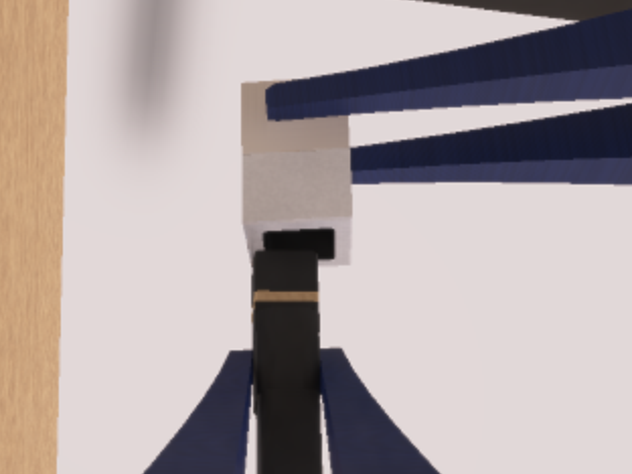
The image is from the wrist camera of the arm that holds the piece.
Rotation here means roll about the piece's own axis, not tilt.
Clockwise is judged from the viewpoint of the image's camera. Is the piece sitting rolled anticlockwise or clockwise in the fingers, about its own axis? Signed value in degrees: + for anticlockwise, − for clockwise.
-5

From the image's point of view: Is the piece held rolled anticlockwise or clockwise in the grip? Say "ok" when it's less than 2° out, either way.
clockwise
